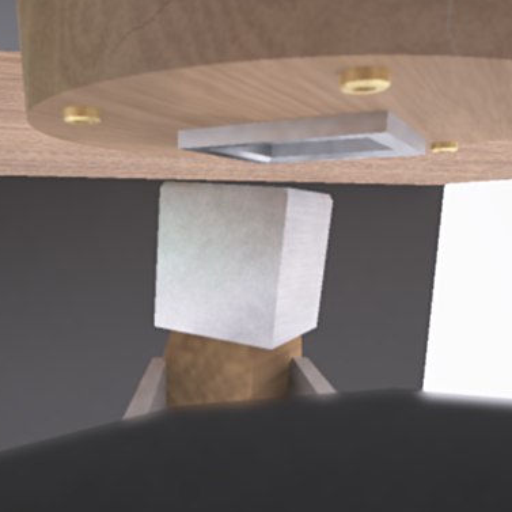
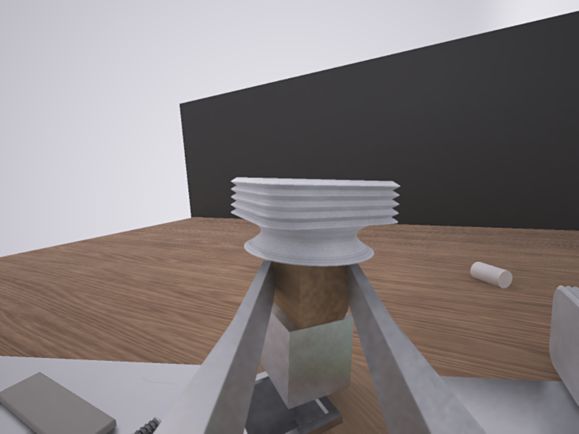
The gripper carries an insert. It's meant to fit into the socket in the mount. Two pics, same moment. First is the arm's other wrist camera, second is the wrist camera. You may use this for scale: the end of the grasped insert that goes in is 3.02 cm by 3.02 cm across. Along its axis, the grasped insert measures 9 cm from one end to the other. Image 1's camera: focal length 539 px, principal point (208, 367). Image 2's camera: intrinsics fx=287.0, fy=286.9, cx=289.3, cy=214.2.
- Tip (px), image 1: (251, 188)
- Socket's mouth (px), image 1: (309, 152)
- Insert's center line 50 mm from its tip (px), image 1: (233, 391)
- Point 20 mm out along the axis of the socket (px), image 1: (305, 246)
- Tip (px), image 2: (303, 376)
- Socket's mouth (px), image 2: (276, 400)
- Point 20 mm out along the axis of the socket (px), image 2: (273, 359)
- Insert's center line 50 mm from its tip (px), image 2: (306, 271)
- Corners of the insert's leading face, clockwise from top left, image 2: (262, 366), (313, 351), (347, 387), (288, 409)
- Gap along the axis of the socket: 7 mm
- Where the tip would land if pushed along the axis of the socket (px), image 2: (303, 390)
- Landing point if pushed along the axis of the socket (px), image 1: (251, 155)
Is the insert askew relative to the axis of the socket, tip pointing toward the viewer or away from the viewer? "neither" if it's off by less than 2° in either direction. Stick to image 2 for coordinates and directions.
neither
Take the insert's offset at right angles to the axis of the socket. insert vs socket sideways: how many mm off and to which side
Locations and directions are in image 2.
13 mm, right
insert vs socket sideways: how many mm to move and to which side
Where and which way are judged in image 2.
13 mm, left
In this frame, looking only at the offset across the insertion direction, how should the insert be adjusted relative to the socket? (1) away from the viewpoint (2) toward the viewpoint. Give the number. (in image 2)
2
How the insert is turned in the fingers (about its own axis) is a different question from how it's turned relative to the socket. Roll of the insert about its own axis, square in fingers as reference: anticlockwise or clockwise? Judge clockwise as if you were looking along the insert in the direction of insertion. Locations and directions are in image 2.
Anticlockwise
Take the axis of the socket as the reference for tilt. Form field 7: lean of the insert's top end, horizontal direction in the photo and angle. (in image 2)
Right, 4°
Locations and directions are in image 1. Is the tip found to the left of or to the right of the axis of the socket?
Left
